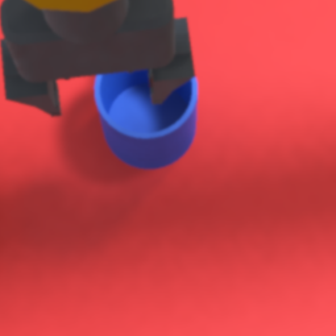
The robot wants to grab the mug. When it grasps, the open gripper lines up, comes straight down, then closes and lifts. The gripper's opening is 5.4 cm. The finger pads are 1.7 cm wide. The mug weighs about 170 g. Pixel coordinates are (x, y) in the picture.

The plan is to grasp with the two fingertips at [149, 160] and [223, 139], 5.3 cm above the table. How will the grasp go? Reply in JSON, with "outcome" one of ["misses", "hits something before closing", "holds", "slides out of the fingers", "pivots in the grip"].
{"outcome": "hits something before closing"}
